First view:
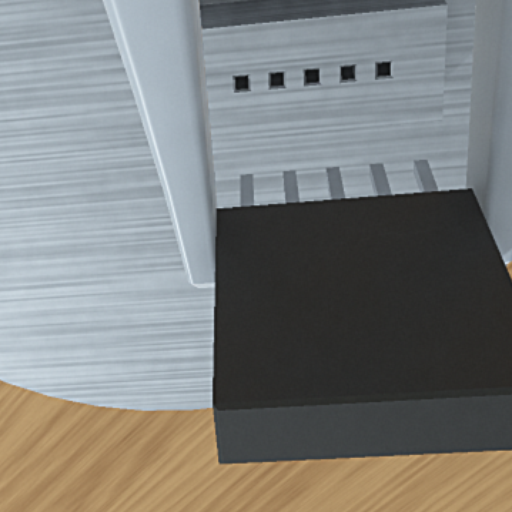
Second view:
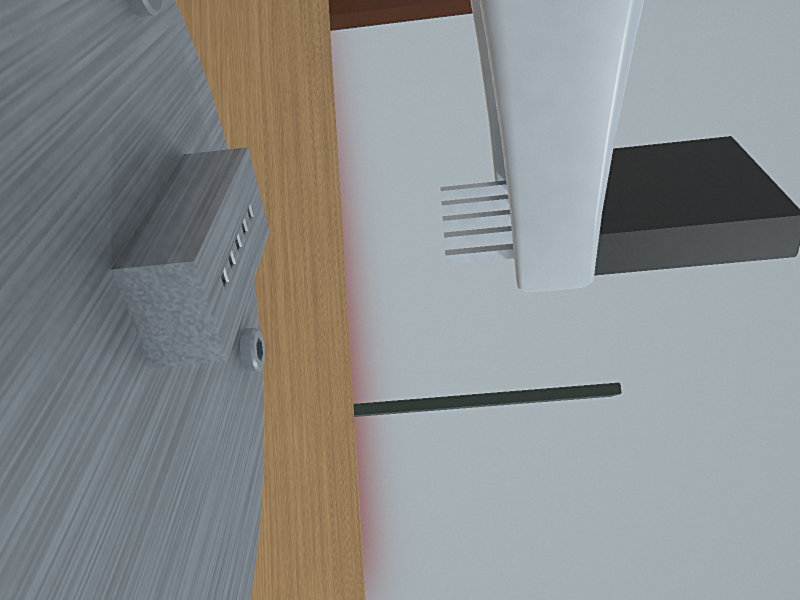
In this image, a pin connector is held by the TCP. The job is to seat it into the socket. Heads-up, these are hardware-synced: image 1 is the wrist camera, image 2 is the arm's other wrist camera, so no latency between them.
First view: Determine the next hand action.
It's lined up and straight, so push it straight in.
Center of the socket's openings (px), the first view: (312, 76)
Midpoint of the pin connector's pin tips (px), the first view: (332, 173)
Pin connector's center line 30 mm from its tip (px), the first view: (375, 396)
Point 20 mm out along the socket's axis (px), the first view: (328, 162)
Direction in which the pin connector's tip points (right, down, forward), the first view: [0.06, -0.58, 0.82]
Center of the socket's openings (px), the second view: (238, 244)
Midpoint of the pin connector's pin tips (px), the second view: (443, 222)
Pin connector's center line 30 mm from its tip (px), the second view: (733, 194)
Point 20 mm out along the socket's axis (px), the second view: (421, 226)
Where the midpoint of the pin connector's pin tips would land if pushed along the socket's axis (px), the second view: (238, 243)
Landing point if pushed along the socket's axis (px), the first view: (313, 76)
